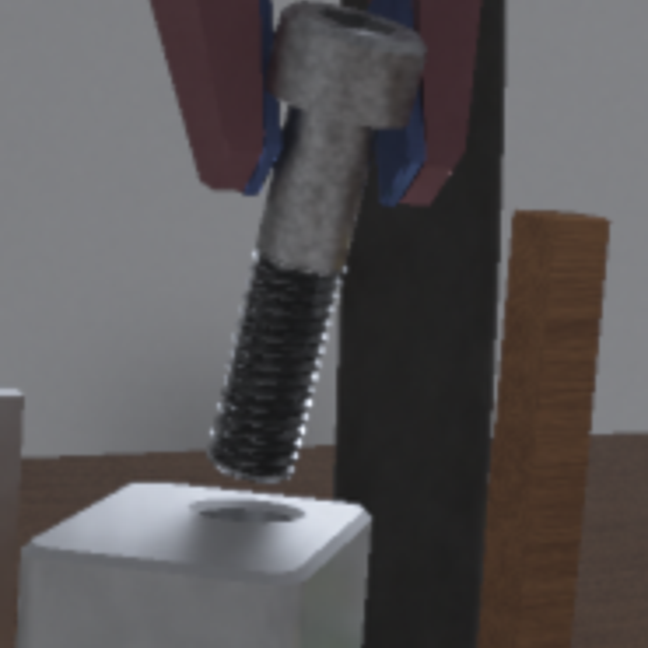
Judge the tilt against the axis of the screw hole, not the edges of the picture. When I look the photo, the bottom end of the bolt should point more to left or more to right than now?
right
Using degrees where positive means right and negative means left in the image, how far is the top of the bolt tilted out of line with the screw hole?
9°
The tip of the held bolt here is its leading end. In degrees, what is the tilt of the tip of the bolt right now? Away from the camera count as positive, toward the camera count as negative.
+11°
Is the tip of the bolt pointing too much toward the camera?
No
